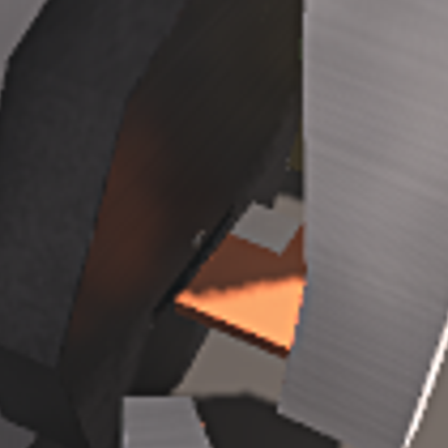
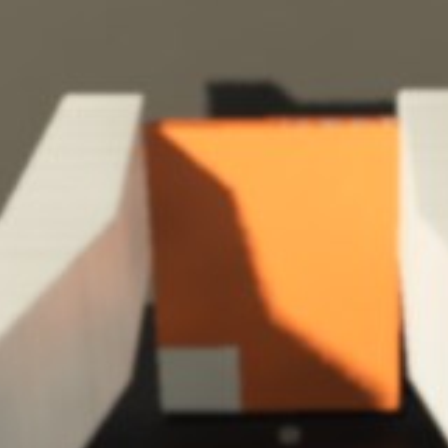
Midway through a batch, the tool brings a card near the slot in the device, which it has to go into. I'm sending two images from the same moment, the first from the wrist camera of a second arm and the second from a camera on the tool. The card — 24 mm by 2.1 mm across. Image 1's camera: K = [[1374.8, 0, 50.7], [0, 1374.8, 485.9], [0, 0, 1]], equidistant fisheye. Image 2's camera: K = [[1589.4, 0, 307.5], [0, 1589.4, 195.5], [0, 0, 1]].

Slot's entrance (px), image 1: [194, 263]
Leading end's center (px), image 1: [214, 254]
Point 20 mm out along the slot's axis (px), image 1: [330, 321]
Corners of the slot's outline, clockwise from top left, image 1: [233, 205], [230, 220], [151, 325], [153, 311]
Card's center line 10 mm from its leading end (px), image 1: [282, 282]
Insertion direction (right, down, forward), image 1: [-0.87, -0.41, 0.28]
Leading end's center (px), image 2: [279, 404]
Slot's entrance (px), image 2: [288, 410]
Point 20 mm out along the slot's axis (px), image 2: [284, 244]
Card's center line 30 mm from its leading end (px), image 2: [272, 142]
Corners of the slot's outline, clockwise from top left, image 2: [171, 407], [404, 399], [407, 414], [170, 422]
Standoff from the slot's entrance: 2.3 mm
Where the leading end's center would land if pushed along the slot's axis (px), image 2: [280, 423]
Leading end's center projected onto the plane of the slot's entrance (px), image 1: [198, 247]
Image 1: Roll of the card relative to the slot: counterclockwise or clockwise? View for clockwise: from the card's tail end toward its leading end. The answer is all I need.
Clockwise
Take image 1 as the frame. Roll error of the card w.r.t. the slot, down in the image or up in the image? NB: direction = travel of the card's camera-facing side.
Up
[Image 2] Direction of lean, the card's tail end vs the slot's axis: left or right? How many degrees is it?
0°
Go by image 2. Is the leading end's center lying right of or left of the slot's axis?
Left
